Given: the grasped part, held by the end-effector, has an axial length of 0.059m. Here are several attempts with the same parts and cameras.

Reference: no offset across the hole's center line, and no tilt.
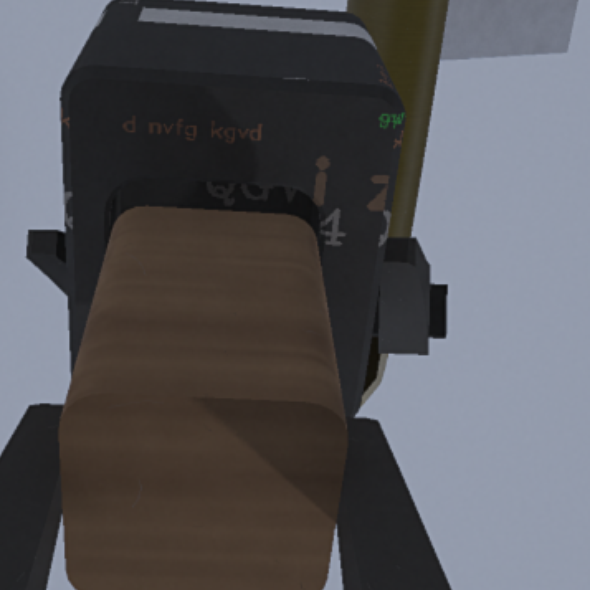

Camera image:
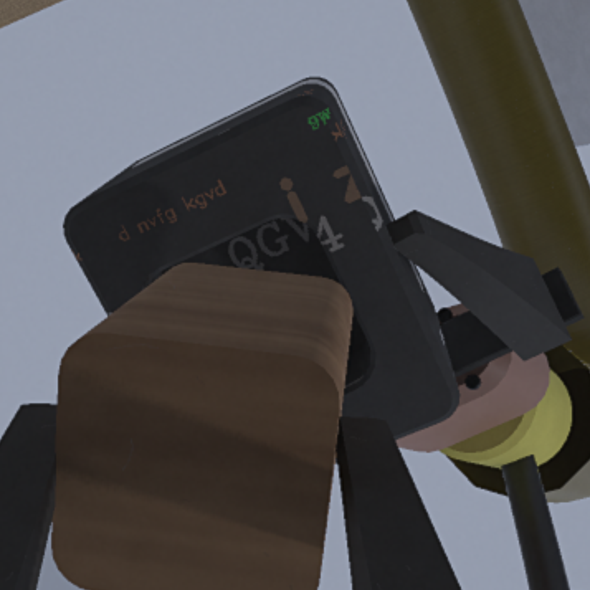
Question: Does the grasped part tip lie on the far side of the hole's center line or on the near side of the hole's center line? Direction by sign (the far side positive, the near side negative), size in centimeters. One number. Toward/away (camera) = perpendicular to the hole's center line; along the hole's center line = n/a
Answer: 0.03

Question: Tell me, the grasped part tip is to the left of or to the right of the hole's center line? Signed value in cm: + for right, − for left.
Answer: 0.02

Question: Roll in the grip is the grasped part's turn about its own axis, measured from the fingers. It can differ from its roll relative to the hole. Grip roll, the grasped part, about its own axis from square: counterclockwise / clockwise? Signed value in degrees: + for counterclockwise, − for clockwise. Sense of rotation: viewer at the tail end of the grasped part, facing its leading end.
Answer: -2

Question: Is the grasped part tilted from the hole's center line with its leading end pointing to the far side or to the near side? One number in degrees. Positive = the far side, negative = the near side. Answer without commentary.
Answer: 5
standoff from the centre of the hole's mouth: 2.01 cm

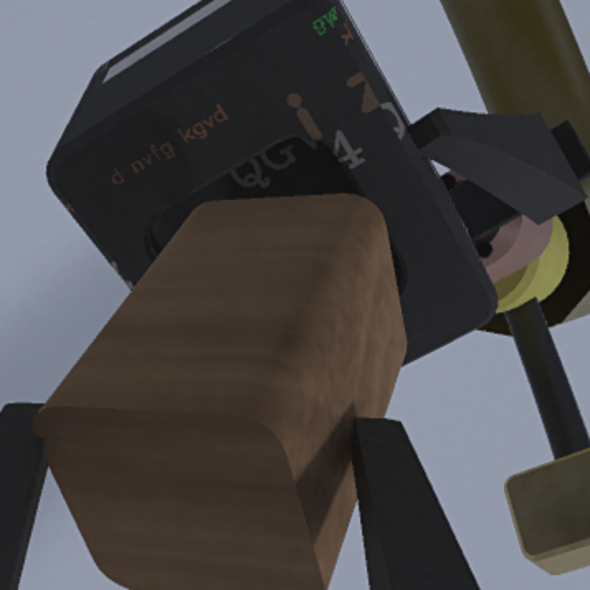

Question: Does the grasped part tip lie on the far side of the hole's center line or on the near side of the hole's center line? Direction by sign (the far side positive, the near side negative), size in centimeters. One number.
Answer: 0.04

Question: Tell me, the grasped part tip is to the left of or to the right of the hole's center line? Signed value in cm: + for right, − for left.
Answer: 0.36

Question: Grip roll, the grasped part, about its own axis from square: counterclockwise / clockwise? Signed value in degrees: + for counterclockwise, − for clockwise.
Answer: 18

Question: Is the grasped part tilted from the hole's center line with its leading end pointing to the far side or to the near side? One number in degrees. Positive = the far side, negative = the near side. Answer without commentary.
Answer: -5
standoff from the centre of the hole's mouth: 1.10 cm

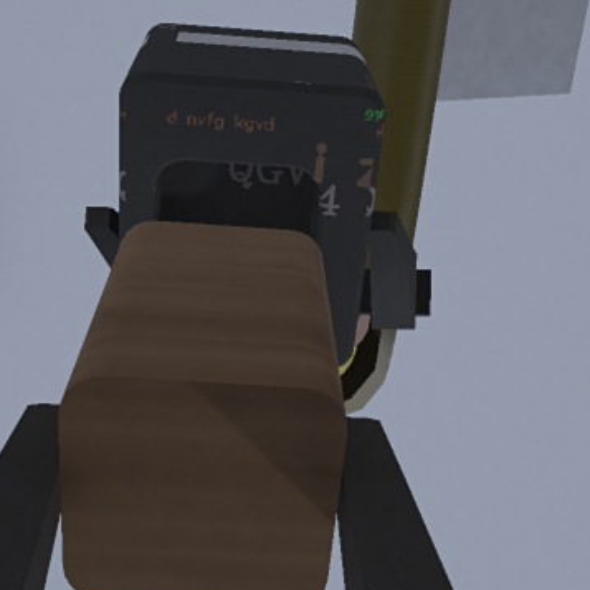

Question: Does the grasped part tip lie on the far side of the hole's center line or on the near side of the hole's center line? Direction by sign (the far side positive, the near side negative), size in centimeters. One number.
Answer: -0.90

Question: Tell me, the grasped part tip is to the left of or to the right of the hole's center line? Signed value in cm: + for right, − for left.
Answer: -0.28

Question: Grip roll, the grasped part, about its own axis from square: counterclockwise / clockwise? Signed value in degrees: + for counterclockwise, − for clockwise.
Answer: 0

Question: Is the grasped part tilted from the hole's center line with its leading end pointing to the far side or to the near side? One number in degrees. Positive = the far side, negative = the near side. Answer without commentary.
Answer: 2
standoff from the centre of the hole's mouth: 5.73 cm
